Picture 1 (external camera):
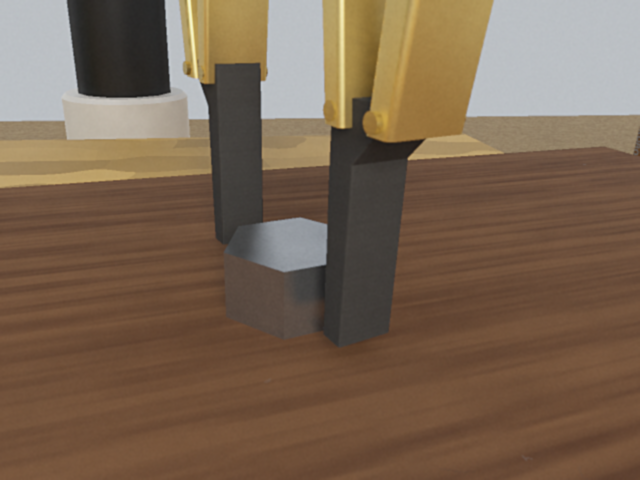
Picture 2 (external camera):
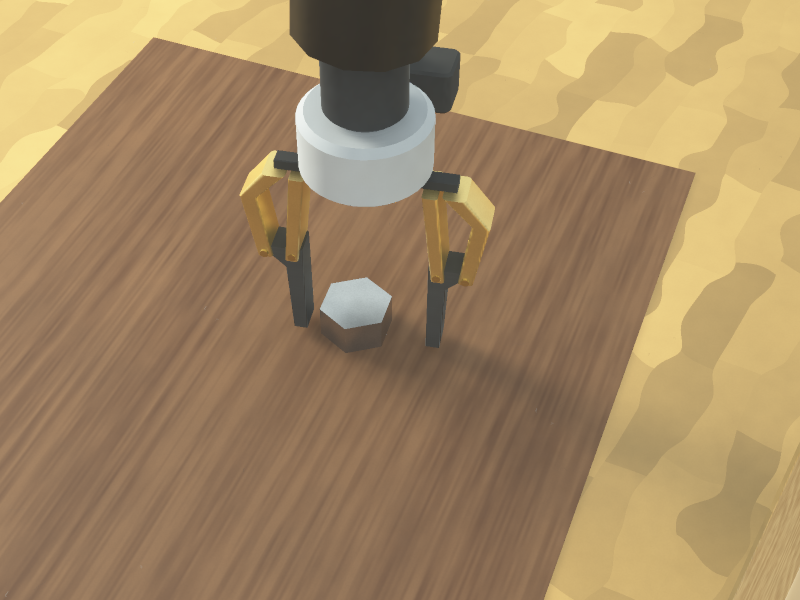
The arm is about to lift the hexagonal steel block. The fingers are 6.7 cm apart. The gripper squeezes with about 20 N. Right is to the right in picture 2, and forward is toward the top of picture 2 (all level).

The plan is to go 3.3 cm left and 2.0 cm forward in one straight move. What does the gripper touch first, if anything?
The hexagonal steel block
